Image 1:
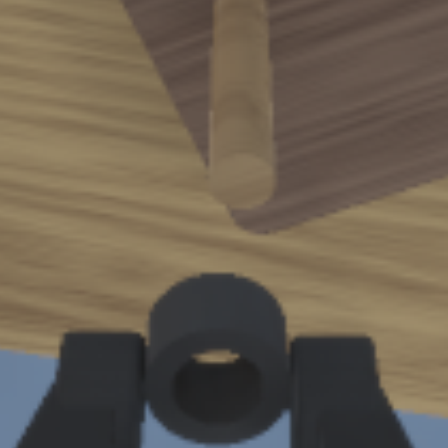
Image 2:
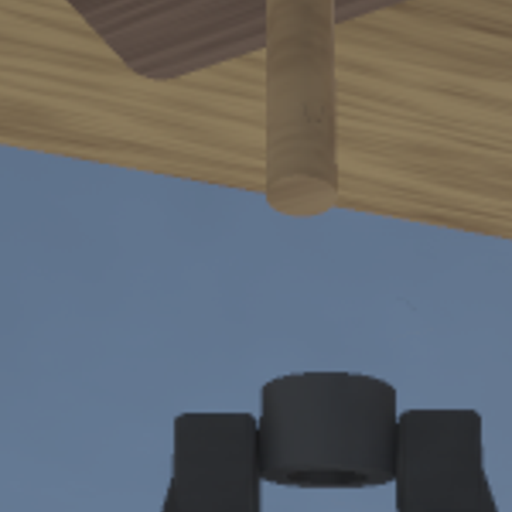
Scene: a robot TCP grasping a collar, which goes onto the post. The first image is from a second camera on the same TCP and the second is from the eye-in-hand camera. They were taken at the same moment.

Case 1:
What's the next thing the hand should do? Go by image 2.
Swing the collar's back end 6° towards the camera, pivoting on its leading end. Move the collar 3.0 mm left and 1.4 mm away from the camera. Then guide it straight on.
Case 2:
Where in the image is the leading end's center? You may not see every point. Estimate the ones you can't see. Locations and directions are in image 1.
[216, 328]
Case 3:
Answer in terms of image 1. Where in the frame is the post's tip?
[241, 182]
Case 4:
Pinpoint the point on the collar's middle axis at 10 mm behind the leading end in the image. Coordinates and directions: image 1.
[218, 386]
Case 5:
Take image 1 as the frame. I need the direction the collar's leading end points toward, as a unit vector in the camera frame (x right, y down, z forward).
[-0.02, -0.45, 0.89]
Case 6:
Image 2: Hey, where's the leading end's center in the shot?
[328, 390]
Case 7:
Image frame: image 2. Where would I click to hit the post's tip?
[301, 197]
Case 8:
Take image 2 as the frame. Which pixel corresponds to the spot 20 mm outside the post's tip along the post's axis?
[302, 342]
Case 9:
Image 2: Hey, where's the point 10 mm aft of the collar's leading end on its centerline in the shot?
[327, 473]
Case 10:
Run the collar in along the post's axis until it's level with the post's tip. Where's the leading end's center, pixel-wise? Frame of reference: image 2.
[325, 190]
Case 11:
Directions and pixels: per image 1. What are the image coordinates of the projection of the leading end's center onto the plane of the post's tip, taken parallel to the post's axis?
[219, 189]
